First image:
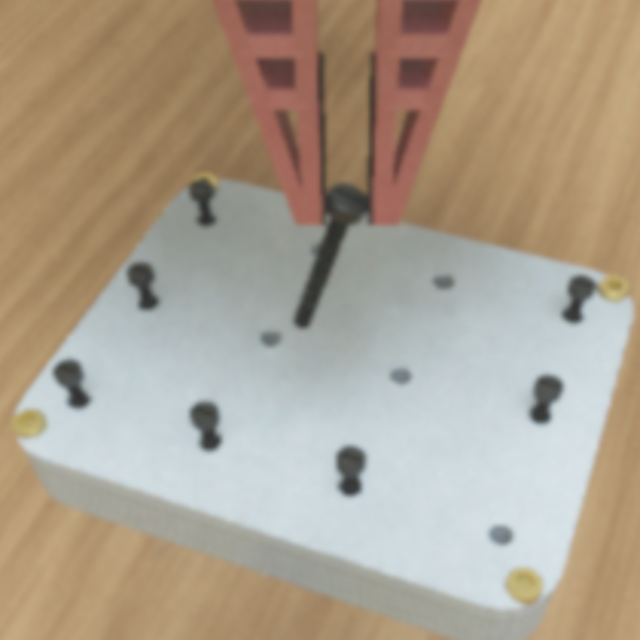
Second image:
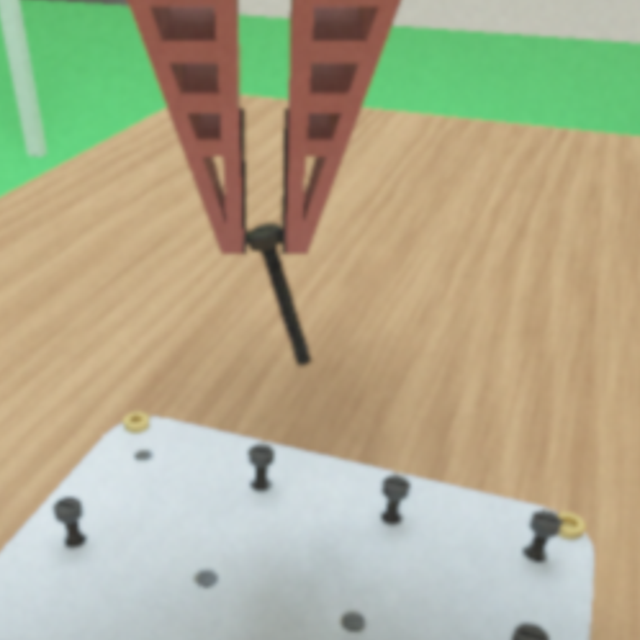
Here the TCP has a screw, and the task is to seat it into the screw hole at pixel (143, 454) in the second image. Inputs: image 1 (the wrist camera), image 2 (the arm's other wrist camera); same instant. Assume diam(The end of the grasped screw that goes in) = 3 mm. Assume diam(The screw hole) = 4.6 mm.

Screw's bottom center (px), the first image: [301, 323]
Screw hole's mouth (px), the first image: [501, 533]
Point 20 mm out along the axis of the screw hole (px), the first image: [520, 469]
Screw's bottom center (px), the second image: [304, 362]
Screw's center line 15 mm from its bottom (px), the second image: [280, 286]
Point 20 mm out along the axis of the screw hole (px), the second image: [132, 379]
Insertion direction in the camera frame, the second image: [0.00, 0.76, 0.65]
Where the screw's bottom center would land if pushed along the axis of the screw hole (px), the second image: [298, 506]
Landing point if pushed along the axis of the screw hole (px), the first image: [309, 454]
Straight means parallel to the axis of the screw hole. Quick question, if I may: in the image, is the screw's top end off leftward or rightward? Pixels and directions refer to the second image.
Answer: It is off 17° leftward.
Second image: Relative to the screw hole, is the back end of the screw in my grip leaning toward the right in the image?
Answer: No
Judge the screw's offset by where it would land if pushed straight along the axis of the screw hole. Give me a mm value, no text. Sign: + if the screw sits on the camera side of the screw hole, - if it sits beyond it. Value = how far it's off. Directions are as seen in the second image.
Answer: 20.1
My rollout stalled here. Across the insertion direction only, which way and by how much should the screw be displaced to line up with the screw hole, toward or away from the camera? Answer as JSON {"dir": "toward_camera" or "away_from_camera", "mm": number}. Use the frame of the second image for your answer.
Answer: {"dir": "away_from_camera", "mm": 20.1}
